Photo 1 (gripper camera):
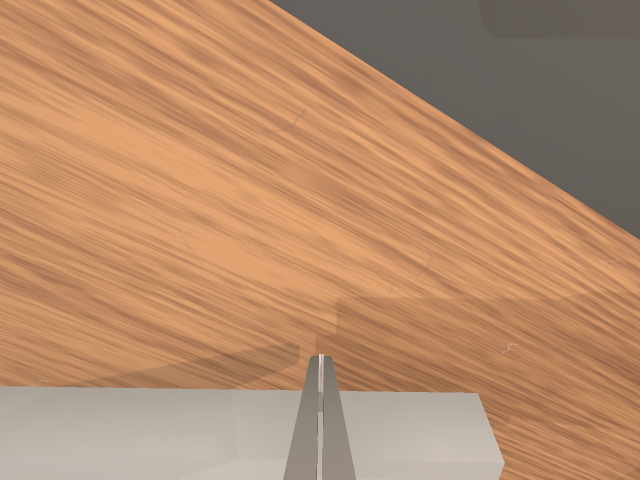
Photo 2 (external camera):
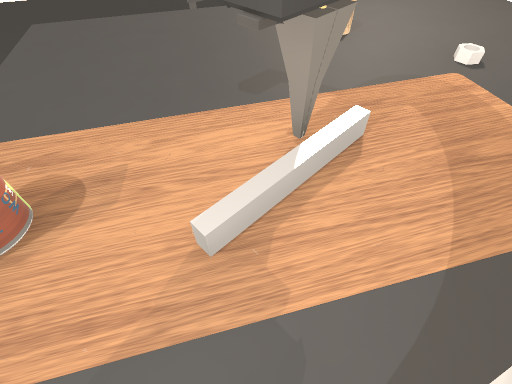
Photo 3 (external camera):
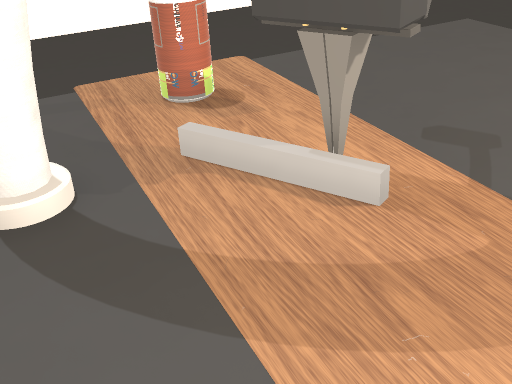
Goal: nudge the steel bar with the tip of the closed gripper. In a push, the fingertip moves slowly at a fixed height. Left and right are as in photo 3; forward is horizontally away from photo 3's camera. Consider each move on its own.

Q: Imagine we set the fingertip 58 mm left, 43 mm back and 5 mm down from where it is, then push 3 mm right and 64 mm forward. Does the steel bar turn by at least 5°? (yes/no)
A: no

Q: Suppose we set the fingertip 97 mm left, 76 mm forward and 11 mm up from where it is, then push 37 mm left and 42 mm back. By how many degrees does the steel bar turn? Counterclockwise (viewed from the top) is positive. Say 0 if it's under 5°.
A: 14

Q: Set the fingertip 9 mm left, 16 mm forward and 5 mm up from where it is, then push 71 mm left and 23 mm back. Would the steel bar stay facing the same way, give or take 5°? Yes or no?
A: Yes

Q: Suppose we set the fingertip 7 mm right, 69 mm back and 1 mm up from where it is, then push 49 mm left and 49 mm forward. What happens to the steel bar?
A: It slides along with almost no turn.

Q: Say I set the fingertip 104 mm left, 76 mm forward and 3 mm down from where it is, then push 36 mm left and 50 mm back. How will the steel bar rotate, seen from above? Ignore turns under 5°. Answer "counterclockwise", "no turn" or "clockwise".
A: counterclockwise

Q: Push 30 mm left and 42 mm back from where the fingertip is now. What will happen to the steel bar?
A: It slides, and turns clockwise by about 20° (seen from above).

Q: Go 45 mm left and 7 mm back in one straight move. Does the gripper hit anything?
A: Yes

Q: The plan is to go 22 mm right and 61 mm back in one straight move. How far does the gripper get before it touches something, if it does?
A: About 31 mm

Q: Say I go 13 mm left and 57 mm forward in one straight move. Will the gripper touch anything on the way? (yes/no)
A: no

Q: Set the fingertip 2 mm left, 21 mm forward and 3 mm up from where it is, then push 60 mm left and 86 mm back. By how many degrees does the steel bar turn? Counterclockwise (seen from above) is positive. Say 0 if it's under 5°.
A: -36
